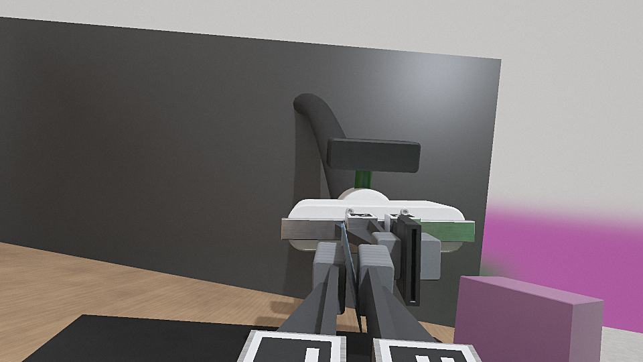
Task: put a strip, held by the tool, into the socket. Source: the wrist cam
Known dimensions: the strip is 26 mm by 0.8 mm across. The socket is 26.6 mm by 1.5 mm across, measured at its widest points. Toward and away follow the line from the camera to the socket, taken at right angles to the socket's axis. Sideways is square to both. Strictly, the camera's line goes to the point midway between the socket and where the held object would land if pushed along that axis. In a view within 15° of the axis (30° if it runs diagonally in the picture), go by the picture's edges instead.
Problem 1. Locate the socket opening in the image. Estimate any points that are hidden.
[413, 265]

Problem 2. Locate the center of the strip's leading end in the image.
[349, 254]

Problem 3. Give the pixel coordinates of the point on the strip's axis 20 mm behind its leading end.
[351, 274]

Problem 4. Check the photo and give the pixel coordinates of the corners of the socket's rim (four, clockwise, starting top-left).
[412, 229], [416, 229], [414, 301], [410, 301]

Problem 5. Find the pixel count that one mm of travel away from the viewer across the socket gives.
2.7

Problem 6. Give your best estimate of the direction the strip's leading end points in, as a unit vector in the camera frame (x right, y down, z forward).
[0.06, -0.09, 0.99]

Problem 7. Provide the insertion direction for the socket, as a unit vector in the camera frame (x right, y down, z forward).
[0.06, -0.02, 1.00]

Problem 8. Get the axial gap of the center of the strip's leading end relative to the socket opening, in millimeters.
1.0

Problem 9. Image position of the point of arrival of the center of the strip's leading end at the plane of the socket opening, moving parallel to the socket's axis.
[349, 254]

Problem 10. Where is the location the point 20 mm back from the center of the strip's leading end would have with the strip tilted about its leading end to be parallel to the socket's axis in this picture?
[351, 270]

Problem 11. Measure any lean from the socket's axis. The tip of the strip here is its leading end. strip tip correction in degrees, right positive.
-2

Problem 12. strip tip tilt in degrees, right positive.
2

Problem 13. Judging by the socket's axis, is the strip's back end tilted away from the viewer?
Yes

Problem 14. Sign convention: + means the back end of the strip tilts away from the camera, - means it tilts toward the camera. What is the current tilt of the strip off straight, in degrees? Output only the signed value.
+4

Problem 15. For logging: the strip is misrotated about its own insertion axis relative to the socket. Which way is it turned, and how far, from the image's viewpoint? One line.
counterclockwise 13 degrees

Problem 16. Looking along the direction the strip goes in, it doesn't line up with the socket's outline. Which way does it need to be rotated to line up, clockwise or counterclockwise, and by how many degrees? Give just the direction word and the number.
clockwise 13

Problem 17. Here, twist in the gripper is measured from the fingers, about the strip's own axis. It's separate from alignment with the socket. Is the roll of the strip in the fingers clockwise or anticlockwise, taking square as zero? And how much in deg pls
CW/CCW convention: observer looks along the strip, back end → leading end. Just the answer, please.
14 deg anticlockwise

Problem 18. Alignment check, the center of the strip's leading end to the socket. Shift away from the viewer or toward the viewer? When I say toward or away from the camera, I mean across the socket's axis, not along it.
Away

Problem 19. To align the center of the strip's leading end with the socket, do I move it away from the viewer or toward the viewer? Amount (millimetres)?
13.2 mm away
